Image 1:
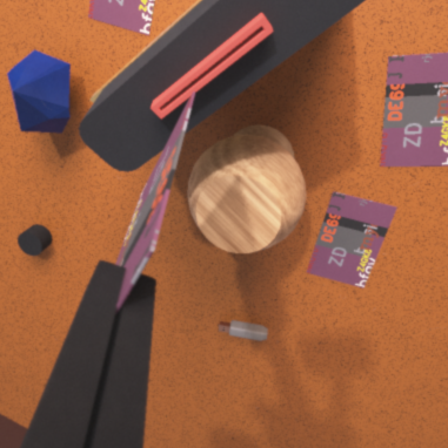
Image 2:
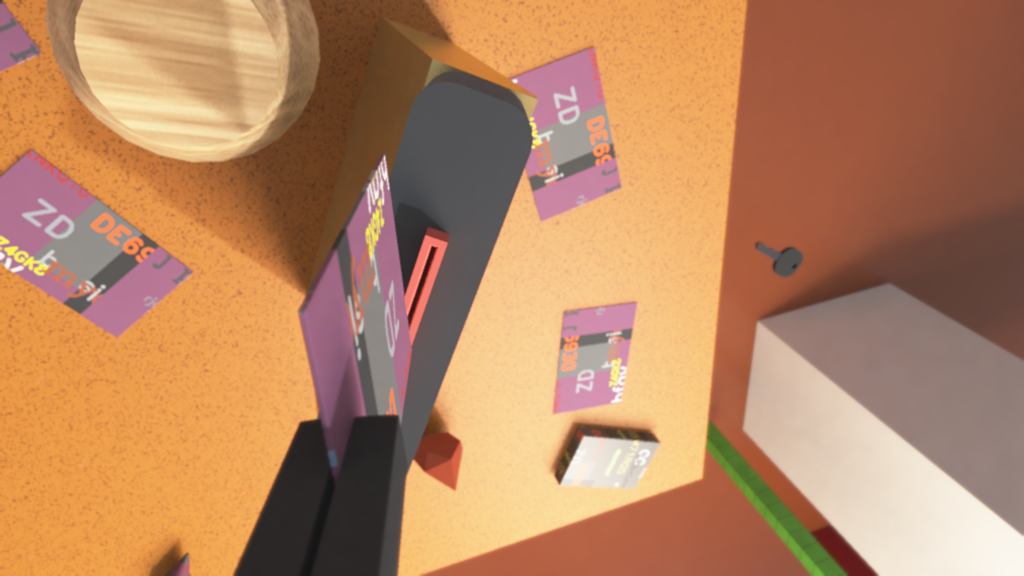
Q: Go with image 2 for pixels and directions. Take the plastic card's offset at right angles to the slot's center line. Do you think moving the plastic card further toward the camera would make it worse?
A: Yes
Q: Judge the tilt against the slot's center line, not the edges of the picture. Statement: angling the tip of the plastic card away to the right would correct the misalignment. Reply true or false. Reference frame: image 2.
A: true
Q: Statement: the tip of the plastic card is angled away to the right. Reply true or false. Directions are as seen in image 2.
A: false
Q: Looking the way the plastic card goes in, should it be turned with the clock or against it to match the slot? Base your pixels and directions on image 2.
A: With it
